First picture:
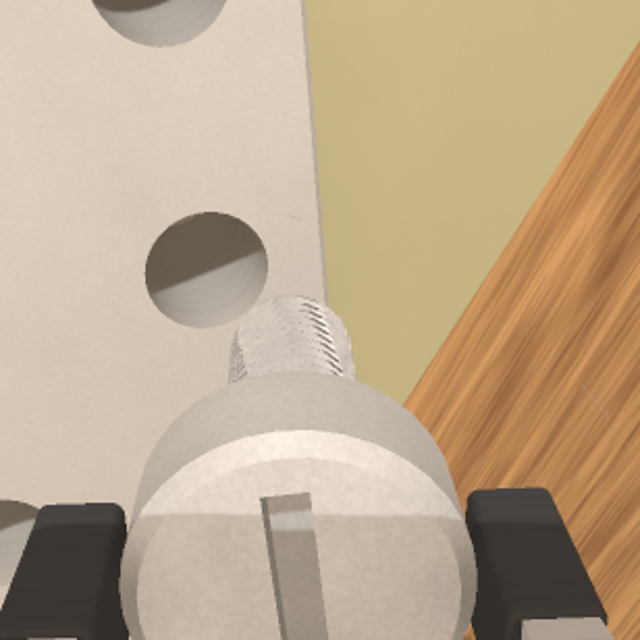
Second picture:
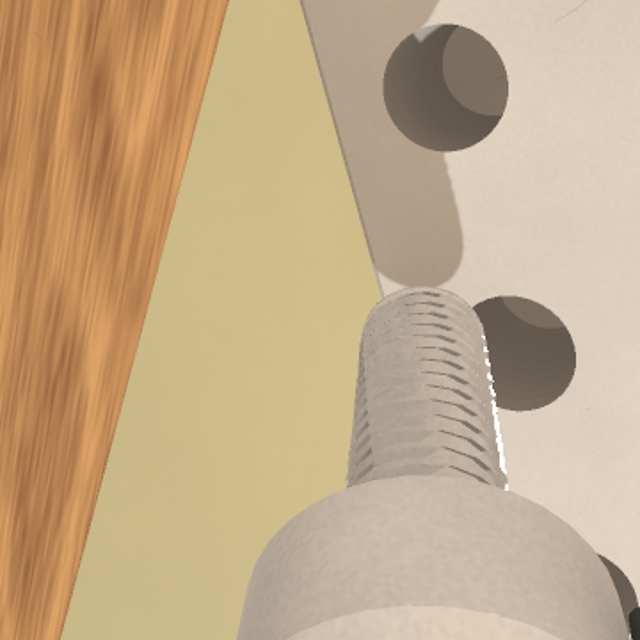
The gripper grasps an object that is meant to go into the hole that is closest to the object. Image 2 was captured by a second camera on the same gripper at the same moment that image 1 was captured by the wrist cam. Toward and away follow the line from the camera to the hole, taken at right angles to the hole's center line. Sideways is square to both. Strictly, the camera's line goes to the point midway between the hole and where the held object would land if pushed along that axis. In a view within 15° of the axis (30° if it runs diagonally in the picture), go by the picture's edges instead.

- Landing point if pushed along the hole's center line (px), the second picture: (443, 309)
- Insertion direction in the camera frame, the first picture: [-0.28, -0.64, 0.71]
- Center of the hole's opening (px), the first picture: (207, 272)
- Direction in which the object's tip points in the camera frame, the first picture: [-0.05, -0.51, 0.86]
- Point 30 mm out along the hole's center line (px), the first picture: (248, 364)
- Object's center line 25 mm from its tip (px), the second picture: (424, 432)
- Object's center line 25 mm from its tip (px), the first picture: (292, 411)
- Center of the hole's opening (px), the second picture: (512, 354)
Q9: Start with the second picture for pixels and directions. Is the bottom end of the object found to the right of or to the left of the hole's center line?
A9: Left
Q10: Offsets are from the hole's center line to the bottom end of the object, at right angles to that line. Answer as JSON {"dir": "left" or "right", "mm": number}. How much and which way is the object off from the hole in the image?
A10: {"dir": "left", "mm": 13.6}
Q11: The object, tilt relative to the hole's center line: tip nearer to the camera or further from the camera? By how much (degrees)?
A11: 0°
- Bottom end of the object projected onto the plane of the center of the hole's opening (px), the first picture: (270, 311)
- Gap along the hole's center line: 14.0 mm
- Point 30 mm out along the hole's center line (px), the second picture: (475, 433)
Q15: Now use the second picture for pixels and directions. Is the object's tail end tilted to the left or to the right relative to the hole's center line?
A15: Right
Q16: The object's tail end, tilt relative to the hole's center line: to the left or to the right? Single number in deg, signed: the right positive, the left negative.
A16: 18
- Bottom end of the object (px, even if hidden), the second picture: (422, 338)
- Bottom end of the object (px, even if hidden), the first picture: (290, 351)
